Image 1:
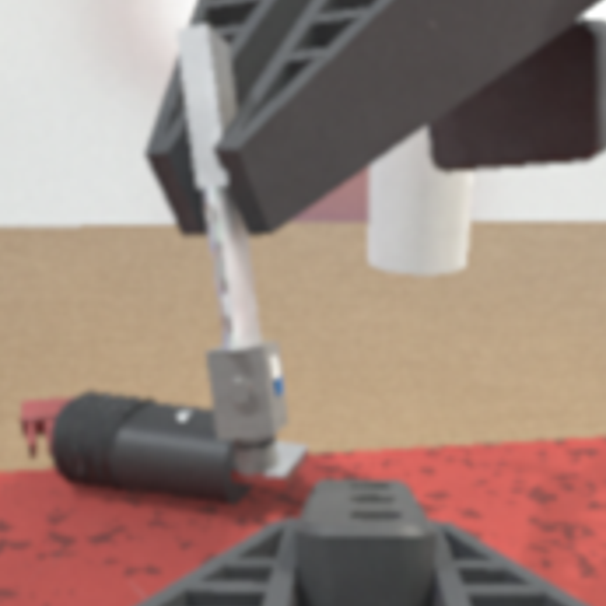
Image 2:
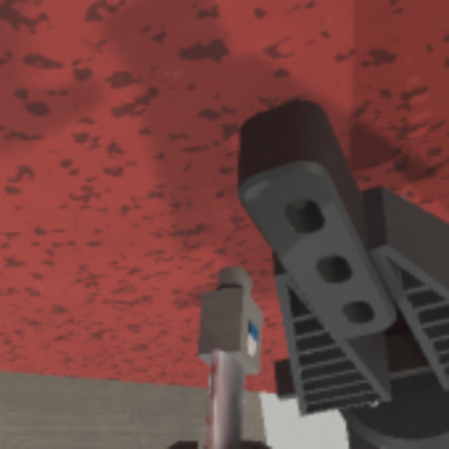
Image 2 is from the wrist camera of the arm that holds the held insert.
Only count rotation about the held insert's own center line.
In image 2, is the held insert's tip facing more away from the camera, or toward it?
Away
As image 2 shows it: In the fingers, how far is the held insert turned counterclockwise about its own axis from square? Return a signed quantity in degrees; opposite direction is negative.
+22
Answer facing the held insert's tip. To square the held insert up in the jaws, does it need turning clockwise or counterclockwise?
Counterclockwise
